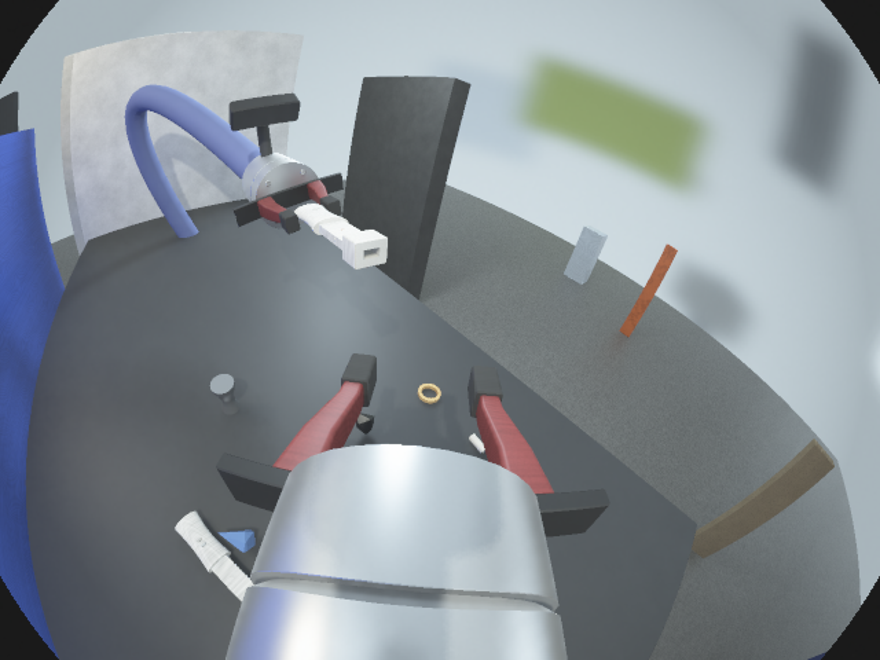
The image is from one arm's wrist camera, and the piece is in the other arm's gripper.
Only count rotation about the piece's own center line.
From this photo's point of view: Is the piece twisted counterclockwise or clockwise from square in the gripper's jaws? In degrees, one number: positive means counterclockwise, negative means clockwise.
-11
